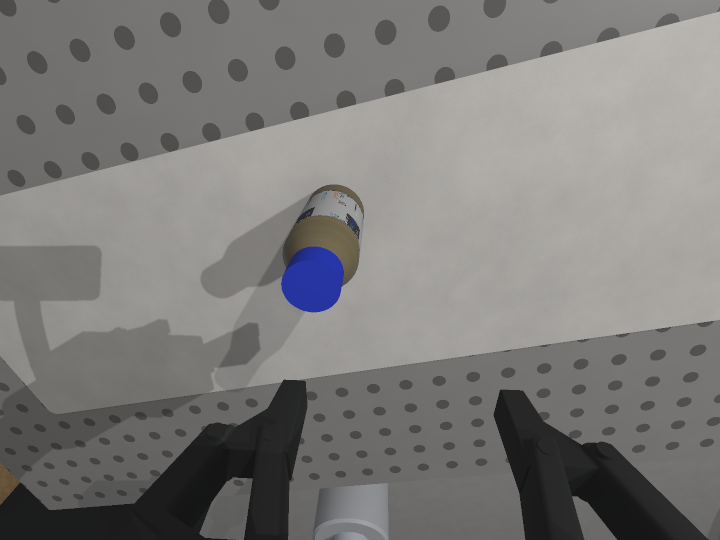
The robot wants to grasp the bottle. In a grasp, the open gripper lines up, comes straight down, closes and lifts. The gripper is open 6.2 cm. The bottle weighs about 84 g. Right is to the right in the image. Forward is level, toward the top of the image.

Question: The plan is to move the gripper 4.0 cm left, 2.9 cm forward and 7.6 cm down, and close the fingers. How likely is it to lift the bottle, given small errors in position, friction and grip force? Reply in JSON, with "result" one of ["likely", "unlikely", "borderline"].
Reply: {"result": "unlikely"}

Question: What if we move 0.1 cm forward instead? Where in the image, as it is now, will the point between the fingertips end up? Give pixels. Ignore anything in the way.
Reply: (400, 396)

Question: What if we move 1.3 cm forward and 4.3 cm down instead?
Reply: (397, 296)

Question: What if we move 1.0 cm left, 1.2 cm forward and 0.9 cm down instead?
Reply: (371, 351)

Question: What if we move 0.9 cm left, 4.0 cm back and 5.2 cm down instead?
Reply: (373, 374)
